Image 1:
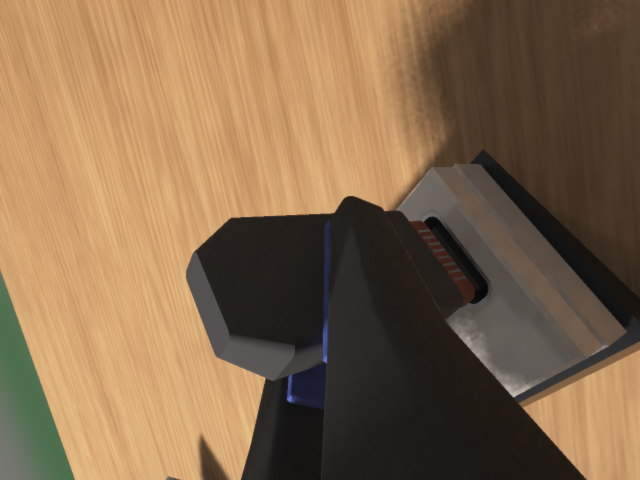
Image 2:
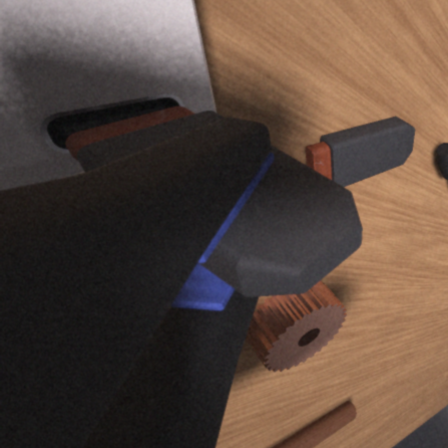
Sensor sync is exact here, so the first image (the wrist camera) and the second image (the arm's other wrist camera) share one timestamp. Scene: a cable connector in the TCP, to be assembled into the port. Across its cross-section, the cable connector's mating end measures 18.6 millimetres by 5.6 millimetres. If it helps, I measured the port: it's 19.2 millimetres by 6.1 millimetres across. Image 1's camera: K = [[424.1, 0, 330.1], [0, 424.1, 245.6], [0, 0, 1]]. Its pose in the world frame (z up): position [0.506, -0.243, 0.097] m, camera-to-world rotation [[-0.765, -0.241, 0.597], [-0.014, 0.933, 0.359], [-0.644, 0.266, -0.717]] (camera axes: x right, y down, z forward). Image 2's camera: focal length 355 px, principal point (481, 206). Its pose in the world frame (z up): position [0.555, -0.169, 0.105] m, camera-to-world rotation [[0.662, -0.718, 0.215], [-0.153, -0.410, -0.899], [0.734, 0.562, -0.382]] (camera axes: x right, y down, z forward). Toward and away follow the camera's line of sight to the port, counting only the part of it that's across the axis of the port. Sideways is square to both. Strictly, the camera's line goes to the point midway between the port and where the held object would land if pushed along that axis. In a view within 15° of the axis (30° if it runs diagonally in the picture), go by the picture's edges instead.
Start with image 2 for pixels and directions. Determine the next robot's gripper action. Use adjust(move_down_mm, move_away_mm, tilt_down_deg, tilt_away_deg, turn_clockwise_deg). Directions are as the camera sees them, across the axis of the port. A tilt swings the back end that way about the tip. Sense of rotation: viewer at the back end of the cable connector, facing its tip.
adjust(-0.1, 0.1, 2, -1, 2)
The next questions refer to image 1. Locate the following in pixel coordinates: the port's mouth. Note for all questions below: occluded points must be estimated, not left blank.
(451, 258)
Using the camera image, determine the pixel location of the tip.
(439, 262)
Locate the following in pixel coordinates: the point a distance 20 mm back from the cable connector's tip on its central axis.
(362, 275)
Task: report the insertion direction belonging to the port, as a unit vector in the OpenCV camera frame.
[0.75, -0.11, 0.65]
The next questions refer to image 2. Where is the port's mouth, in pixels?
(122, 121)
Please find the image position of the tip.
(135, 131)
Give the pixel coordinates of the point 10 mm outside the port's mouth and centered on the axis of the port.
(157, 145)
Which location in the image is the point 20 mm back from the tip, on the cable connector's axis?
(214, 181)
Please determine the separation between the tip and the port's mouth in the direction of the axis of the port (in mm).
4.1
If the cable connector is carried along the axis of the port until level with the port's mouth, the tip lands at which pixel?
(121, 121)
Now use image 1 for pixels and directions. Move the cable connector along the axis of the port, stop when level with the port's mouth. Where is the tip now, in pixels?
(451, 259)
